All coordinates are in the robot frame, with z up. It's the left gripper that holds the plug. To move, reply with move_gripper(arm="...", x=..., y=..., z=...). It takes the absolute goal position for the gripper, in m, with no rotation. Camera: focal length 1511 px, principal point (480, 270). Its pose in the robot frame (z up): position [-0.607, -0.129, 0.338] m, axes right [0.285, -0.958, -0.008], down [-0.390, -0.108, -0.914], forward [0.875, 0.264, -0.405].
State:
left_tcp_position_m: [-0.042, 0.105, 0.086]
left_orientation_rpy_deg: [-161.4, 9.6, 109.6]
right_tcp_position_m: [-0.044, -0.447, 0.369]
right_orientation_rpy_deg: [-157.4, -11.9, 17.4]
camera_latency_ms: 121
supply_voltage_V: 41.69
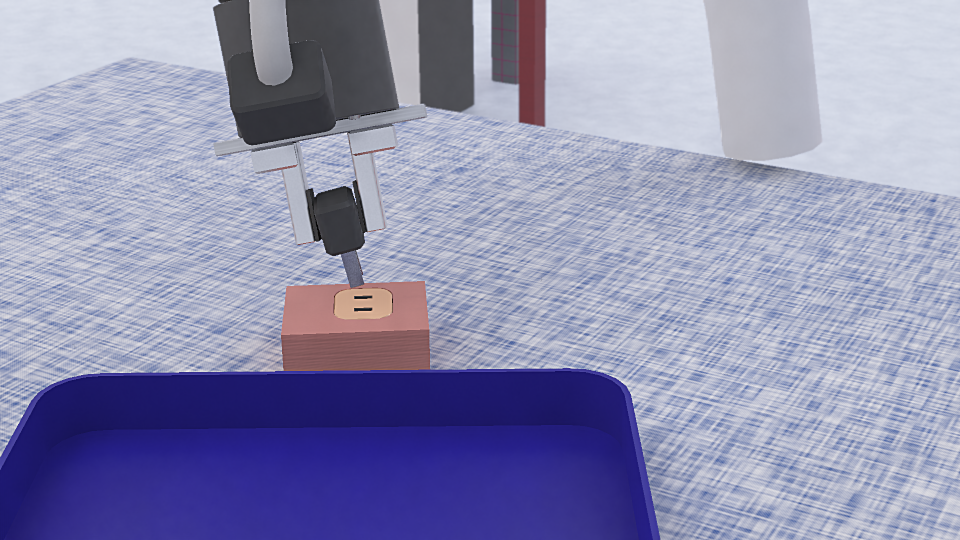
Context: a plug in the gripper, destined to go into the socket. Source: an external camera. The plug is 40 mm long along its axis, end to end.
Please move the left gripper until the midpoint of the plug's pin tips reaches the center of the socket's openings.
move_gripper(arm="left", x=-0.040, y=0.103, z=0.074)

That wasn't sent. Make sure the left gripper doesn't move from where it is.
move_gripper(arm="left", x=-0.042, y=0.105, z=0.086)
